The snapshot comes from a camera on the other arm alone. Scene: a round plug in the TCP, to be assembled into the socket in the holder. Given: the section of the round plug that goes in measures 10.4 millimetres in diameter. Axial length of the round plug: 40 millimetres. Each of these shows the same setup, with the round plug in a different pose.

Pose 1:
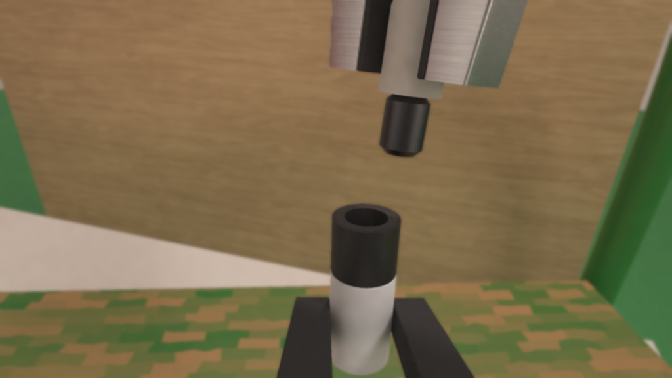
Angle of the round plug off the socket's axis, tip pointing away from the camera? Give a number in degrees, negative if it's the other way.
-4
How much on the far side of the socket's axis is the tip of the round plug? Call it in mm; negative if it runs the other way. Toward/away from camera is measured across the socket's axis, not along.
3.4
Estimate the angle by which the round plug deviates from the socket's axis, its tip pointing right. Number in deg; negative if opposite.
-5
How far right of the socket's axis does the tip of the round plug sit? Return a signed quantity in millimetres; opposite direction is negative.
6.9
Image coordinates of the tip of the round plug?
(399, 153)
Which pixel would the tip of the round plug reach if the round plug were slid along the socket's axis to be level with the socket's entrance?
(394, 213)

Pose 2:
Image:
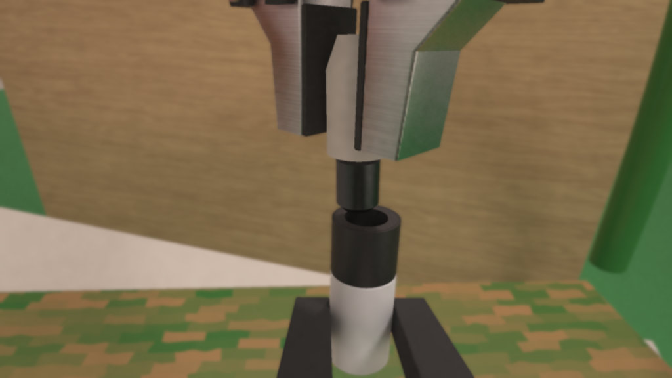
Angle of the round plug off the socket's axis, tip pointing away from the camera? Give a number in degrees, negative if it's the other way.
1
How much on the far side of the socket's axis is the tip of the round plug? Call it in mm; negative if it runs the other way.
-0.9
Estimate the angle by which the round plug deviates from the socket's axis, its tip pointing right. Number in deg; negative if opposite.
2
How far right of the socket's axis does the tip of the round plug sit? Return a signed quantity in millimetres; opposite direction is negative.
-2.3
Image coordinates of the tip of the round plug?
(357, 207)
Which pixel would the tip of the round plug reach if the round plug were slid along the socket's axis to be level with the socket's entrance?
(356, 218)

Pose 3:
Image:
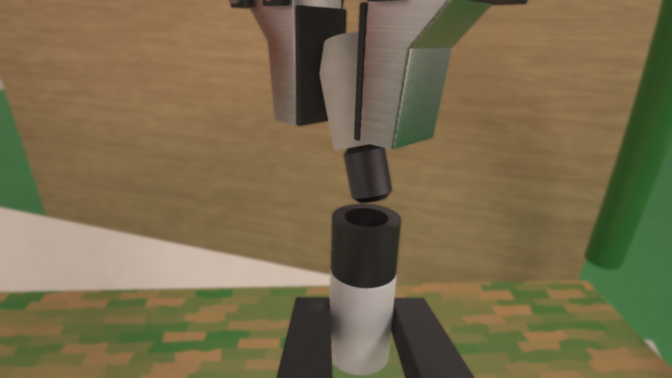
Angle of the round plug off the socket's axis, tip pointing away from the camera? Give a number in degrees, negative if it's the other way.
-12
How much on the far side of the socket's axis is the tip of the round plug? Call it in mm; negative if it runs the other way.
1.8
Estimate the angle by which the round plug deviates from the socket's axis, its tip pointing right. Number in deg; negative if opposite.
14
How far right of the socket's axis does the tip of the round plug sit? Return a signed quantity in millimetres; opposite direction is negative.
1.4
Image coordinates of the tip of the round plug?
(372, 199)
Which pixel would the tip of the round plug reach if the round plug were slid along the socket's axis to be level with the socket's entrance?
(372, 214)

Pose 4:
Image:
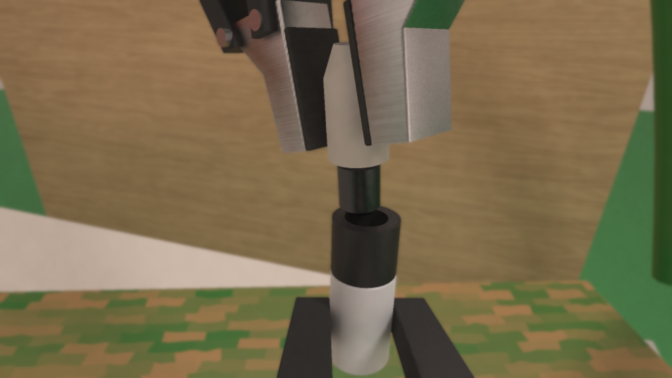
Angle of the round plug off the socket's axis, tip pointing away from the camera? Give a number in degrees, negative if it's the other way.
4
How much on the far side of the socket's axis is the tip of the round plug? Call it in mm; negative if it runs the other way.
1.2
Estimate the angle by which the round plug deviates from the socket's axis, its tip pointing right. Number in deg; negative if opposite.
4
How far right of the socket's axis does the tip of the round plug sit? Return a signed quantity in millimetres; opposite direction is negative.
-1.7
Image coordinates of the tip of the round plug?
(359, 209)
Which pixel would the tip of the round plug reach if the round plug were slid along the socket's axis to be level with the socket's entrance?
(359, 214)

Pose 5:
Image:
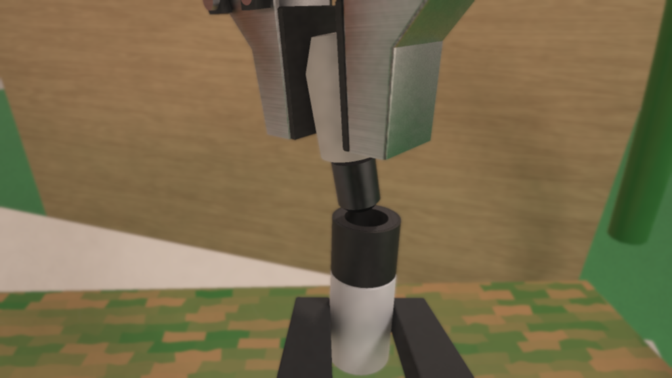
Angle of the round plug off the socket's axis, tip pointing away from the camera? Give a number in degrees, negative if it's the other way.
3
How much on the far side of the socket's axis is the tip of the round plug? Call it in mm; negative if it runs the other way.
-1.9
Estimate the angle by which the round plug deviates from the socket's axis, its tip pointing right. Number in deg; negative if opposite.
10
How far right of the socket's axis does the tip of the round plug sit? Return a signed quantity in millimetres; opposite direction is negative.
-1.7
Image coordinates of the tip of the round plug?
(360, 205)
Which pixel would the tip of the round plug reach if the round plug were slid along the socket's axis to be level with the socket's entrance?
(359, 219)

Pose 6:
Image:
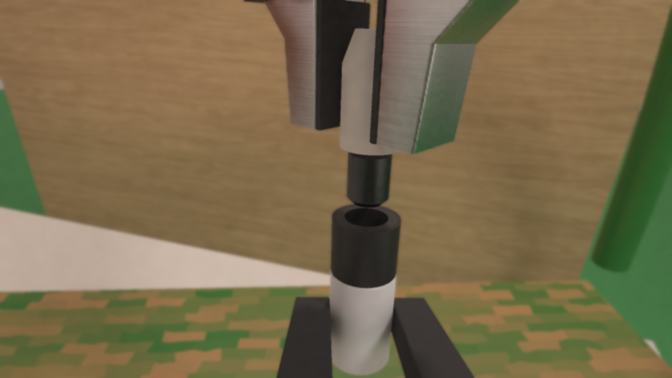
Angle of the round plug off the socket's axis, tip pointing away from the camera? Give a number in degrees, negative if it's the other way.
0
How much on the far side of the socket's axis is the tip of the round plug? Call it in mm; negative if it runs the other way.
0.0
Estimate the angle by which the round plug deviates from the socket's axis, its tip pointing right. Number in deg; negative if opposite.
0
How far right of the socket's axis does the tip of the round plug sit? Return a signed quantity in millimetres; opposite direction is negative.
0.0
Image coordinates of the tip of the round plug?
(367, 201)
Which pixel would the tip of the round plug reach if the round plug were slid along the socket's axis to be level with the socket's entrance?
(366, 217)

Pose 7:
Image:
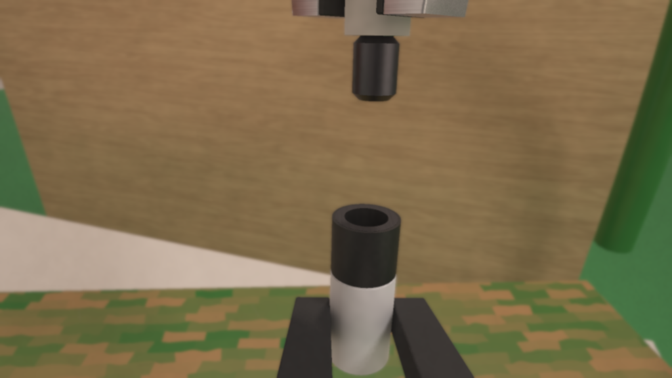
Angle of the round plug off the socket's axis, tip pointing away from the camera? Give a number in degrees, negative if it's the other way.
-1
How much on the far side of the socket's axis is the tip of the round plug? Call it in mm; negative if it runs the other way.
4.2
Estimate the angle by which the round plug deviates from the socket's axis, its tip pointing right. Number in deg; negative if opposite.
1
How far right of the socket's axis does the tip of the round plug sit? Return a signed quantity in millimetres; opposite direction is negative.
0.1
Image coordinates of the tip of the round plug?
(373, 99)
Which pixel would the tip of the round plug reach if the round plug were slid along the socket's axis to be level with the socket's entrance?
(367, 210)

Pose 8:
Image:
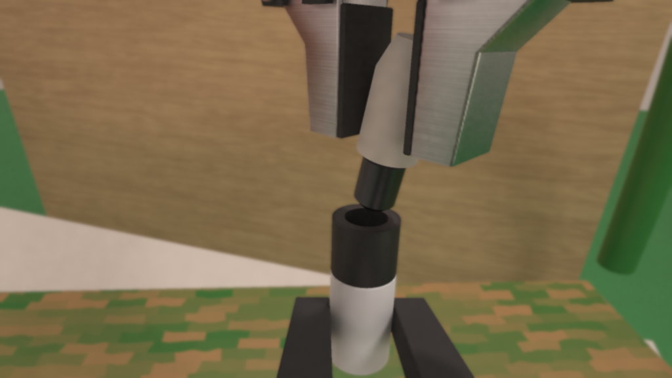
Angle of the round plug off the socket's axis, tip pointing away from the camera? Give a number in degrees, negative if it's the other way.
8
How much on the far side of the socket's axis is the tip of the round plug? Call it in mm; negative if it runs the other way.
0.7
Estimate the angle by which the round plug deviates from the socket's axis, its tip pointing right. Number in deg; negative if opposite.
-10
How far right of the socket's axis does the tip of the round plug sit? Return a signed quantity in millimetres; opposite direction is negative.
1.4
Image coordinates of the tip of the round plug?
(372, 203)
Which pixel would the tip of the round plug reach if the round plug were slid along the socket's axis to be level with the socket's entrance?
(372, 216)
